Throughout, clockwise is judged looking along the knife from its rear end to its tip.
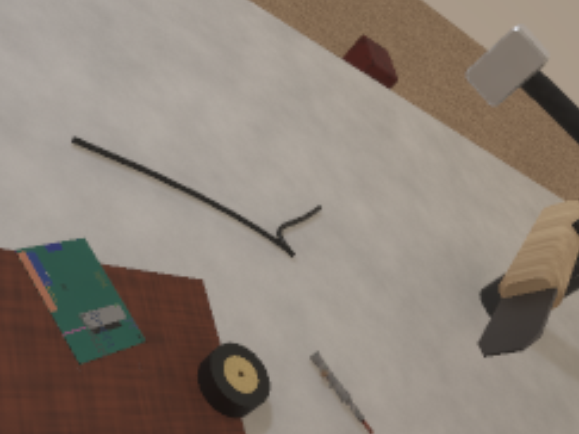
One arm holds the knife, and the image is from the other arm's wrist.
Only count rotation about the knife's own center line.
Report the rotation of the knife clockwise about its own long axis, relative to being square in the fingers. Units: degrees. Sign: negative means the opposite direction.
-23
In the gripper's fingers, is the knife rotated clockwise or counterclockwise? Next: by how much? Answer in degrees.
23° counterclockwise
